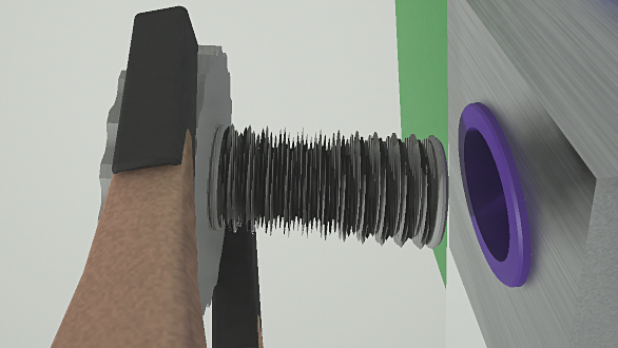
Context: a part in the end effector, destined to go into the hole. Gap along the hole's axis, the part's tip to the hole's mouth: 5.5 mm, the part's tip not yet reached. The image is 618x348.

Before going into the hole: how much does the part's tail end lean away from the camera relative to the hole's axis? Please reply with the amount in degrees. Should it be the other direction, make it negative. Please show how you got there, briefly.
If it were straight, the part would be seen about 80° from end-on
It's seen about 78° from end-on
Its tail end leans 80 - 78 = 2° closer to the camera, so its tip points farther from the camera
Final answer: -2

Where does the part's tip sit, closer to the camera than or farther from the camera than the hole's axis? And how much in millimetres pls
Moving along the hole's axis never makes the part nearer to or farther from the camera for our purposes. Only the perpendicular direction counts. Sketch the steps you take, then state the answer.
Tip at (436,192), hole at (484,193)
Gap along the axis ≈ 5.5 mm
Pushed straight in, it lands at (469,187)
Its miss has a component of 13.9 px farther from the camera
Scale that way ≈ 1.49 px/mm
Offset = 13.9 / 1.49 = 9.3 mm
Final answer: 9.3 mm farther

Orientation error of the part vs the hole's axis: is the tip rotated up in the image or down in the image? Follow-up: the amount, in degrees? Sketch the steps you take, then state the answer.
Tip at (436,192)
30 mm back along its center line: (263,179)
If it were straight, that would be at (265,213)
The difference has a component of 33.5 px up in the image
At about 5.62 px/mm, that's 33.5 / 5.62 = 6.0 mm
Its tail end leans asin(6.0 / 30) = 12° that way, so its tip points down in the image
Final answer: 12° down

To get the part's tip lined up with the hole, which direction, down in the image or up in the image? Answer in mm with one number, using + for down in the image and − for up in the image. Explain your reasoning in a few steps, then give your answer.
Tip at (436,192), hole at (484,193)
Gap along the axis ≈ 5.5 mm
Pushed straight in, it lands at (469,187)
Its miss has a component of 7.1 px up in the image
Scale that way ≈ 6.26 px/mm
Offset = 7.1 / 6.26 = 1.1 mm
Final answer: 1.1

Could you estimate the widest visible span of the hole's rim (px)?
138

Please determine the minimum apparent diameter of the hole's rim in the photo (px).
34

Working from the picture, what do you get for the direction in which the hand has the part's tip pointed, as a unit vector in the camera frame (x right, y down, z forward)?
[0.99, 0.05, -0.15]

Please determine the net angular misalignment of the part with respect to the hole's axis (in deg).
12
